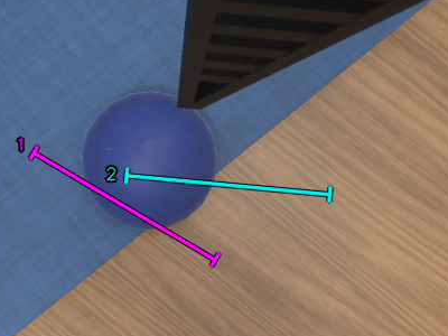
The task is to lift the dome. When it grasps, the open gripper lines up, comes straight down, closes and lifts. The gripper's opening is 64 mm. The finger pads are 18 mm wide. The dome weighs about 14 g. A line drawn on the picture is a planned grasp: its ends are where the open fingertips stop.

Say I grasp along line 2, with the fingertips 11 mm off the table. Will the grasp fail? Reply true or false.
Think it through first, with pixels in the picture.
Open fingertips: [126, 175] and [329, 194]
Way in: a finger hits the dome at [127, 146].
Answer: true
